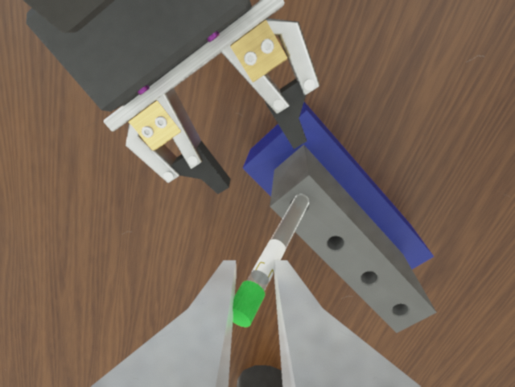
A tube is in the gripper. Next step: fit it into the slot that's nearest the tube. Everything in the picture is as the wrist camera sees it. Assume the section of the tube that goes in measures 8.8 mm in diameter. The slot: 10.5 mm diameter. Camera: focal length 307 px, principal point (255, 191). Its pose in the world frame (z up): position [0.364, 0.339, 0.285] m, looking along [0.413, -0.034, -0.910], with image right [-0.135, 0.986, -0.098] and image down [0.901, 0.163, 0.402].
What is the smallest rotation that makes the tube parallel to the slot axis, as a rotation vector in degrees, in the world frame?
[-18, -15, 0]

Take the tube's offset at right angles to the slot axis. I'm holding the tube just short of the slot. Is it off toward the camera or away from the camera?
It's off toward the camera.

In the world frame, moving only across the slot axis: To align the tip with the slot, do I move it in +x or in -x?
+x

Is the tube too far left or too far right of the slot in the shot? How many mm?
Right, 2.2 mm

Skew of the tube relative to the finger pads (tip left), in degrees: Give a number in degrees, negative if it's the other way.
-25

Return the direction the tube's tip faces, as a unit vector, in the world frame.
[-0.25, 0.30, -0.92]

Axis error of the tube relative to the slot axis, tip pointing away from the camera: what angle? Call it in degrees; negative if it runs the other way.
-10
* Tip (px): (302, 199)
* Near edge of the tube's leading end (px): (301, 193)
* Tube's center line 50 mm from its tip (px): (269, 260)
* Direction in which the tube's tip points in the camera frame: [0.42, -0.55, 0.72]
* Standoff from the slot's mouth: 1.7 mm
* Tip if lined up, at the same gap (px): (299, 207)
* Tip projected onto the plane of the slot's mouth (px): (302, 198)
